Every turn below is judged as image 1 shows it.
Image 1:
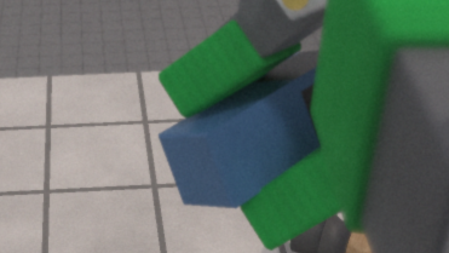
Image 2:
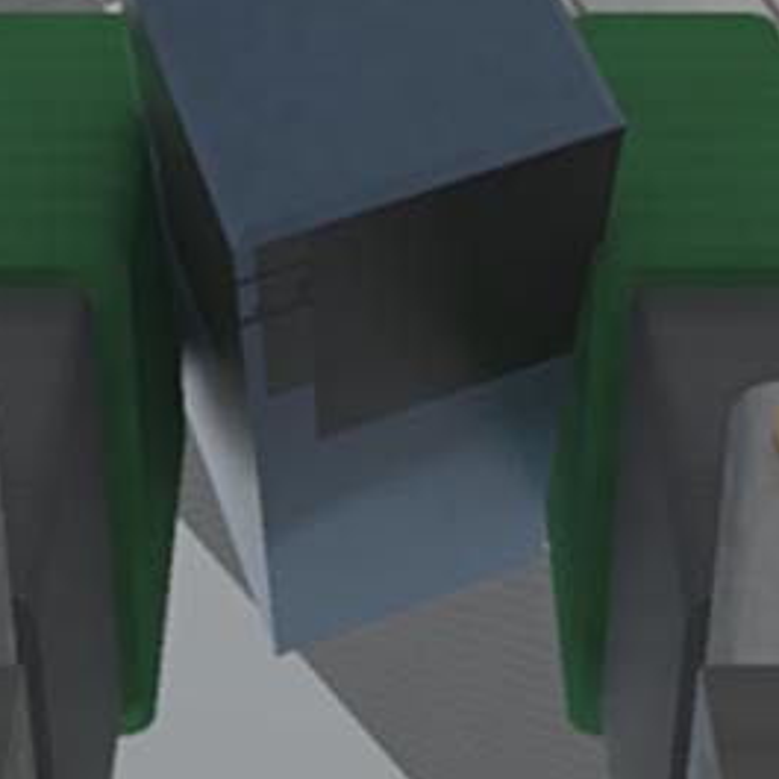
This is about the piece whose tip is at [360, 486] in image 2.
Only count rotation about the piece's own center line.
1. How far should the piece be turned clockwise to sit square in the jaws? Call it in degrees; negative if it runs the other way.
-21
